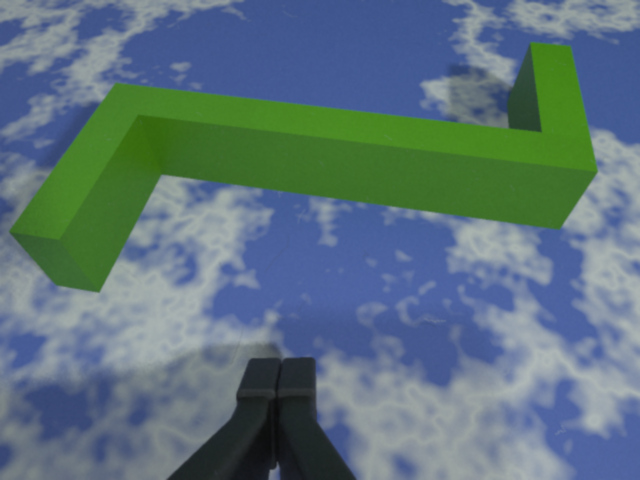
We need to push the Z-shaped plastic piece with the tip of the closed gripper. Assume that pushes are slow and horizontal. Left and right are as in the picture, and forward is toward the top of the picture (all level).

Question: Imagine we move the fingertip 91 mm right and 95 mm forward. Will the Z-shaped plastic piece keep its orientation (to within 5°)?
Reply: No.

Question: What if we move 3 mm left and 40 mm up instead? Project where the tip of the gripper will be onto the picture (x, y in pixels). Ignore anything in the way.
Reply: [254, 327]

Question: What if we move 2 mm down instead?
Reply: [283, 394]
